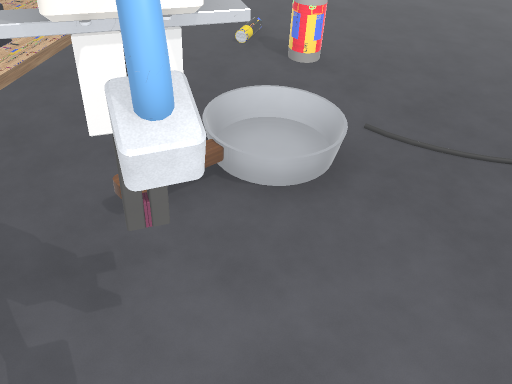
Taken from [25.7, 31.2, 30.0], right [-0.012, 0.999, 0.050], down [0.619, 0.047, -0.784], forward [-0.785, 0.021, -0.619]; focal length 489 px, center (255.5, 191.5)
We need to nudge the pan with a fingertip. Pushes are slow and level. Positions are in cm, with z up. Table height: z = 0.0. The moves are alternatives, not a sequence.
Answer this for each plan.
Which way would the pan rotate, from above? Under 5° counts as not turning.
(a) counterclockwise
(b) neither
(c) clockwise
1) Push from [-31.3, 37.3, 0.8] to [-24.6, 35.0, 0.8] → b
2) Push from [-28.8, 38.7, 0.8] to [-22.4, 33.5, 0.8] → a
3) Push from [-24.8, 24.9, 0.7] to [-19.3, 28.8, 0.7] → a
